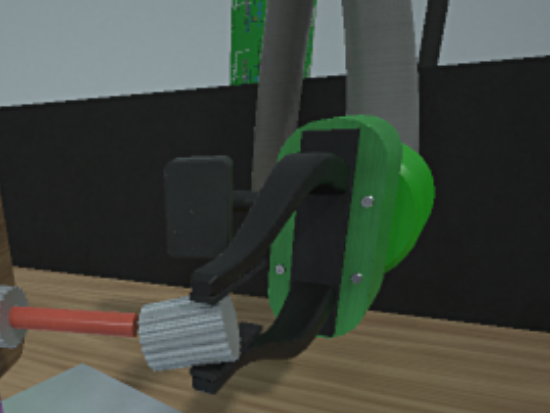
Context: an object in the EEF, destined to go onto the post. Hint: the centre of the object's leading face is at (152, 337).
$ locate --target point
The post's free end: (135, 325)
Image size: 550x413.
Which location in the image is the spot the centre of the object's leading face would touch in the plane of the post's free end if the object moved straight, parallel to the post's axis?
(136, 336)
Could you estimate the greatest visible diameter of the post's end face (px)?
24 px
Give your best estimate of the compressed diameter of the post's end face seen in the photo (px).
7 px
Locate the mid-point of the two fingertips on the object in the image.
(200, 338)
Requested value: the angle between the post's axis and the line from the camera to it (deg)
74°
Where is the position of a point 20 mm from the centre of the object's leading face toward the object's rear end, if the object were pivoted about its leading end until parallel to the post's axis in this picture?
(219, 342)
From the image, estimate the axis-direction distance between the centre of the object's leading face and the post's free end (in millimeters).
5 mm
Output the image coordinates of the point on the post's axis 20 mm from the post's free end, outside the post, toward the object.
(202, 330)
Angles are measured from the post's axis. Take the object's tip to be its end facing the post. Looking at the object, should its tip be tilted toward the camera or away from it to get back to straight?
toward
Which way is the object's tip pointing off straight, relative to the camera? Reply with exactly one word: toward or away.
away
